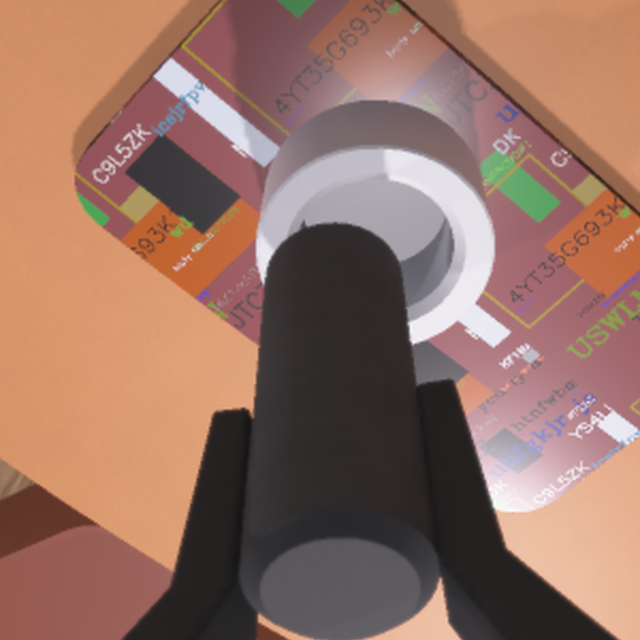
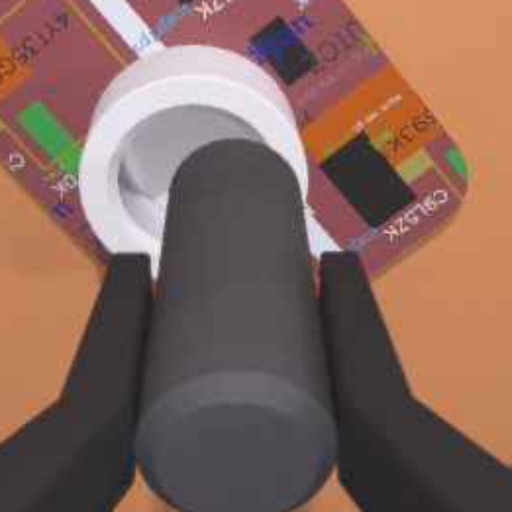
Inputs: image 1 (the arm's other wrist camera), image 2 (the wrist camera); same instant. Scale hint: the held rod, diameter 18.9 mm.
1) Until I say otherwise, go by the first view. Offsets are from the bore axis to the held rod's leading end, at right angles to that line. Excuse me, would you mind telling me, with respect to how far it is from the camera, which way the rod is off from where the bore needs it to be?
Too far from the camera
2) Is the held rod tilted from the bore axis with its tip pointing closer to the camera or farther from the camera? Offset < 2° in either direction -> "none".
none
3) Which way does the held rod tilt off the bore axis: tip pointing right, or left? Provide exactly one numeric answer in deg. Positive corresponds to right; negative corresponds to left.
-1.9
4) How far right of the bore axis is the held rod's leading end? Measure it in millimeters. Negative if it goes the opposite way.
-6
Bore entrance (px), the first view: (375, 254)
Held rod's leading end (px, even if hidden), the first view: (333, 275)
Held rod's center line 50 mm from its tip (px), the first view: (338, 524)
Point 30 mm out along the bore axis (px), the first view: (378, 382)
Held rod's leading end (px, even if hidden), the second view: (234, 193)
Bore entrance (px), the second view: (193, 185)
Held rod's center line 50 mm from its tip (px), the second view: (236, 404)
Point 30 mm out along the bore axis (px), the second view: (193, 286)
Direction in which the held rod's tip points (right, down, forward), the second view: [0.02, -0.27, 0.96]
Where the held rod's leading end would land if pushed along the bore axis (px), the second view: (233, 183)
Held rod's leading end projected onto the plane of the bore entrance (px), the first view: (334, 261)
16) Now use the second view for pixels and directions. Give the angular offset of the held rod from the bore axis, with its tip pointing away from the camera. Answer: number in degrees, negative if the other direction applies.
-0.7
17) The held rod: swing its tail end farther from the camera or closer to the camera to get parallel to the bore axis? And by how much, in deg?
Closer, 0.7°
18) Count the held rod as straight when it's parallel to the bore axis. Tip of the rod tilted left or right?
Right
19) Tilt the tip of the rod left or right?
Left
